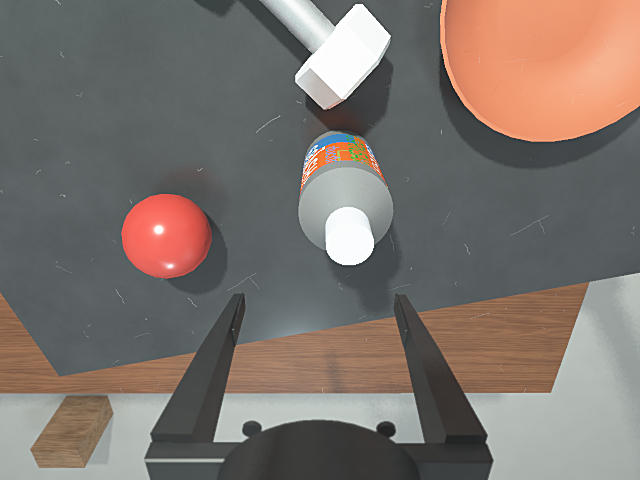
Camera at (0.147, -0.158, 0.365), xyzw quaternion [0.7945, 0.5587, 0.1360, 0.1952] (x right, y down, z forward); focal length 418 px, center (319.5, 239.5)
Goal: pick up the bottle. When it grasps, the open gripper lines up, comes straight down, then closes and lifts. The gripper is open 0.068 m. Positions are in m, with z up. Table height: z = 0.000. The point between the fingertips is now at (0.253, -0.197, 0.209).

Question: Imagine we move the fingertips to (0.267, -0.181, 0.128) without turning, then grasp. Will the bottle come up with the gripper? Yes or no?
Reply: Yes
